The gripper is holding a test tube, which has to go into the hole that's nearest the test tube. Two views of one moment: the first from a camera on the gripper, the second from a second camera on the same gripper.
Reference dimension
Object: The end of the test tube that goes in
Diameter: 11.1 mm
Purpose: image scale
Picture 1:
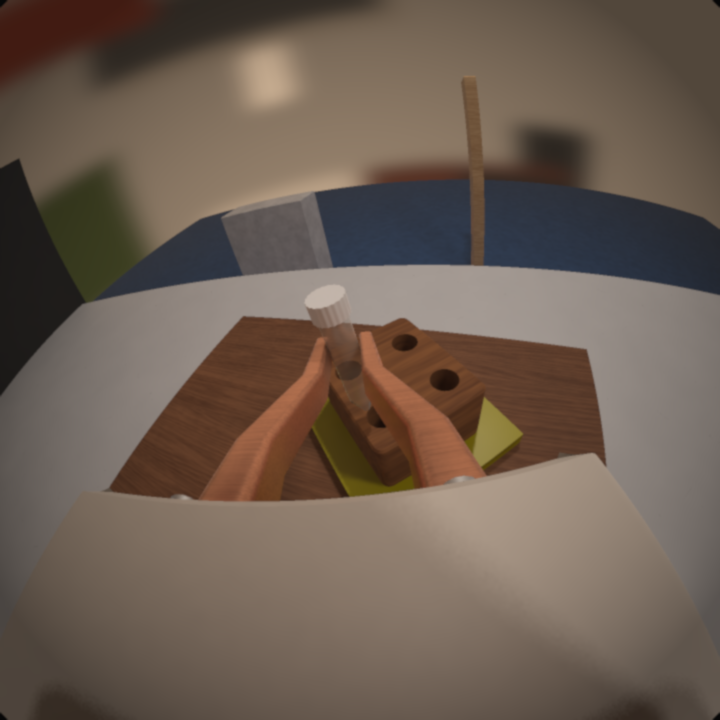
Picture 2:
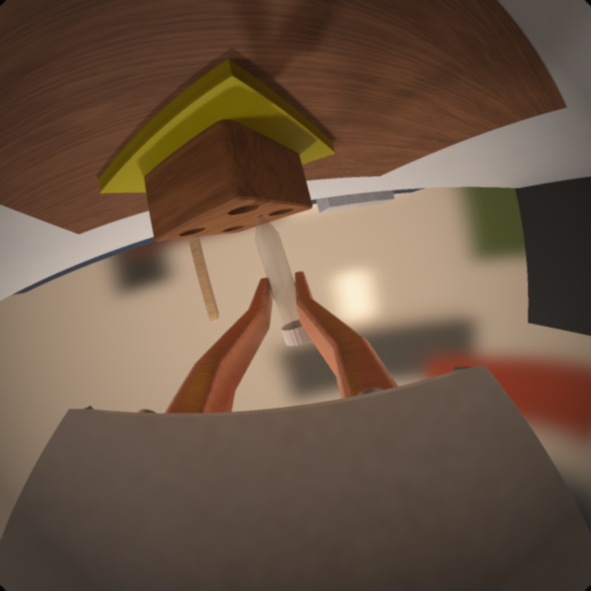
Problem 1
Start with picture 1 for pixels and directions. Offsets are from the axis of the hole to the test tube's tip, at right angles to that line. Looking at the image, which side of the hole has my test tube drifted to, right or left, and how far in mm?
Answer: Left, 6.3 mm

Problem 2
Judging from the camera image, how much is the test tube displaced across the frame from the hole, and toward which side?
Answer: 6.3 mm toward the left

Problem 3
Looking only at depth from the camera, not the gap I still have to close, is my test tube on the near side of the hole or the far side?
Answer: It's on the far side.

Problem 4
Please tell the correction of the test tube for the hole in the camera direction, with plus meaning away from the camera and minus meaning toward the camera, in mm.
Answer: -2.1 mm

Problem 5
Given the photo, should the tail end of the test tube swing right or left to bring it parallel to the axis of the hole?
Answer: right

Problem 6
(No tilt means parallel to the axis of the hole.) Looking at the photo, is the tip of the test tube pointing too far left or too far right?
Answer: It's pointing too far right.

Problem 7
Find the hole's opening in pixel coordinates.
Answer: [382, 414]

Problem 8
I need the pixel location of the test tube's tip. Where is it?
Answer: [366, 408]

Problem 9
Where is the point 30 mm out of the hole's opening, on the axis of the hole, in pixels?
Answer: [373, 368]

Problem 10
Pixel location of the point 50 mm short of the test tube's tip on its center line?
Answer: [333, 319]

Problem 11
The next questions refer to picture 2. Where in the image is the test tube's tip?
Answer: [260, 215]

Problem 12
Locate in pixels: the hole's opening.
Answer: [243, 209]

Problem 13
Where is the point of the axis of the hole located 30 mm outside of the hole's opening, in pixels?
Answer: [259, 274]

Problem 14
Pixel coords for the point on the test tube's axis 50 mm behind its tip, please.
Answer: [294, 320]

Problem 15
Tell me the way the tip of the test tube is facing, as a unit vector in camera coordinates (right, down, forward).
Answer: [-0.30, -0.94, -0.16]

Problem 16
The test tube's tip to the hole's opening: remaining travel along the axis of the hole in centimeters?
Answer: 0.44 cm

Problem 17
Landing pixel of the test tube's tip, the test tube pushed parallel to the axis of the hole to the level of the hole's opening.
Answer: [258, 206]

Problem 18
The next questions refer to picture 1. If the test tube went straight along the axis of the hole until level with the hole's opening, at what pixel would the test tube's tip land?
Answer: [368, 414]

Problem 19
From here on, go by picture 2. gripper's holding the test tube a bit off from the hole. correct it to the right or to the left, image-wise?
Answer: to the left

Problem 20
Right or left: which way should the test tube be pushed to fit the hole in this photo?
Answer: It should be pushed to the left.

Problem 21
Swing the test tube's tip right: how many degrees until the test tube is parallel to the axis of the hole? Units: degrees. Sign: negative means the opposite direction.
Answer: +4

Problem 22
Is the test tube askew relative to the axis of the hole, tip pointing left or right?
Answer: left
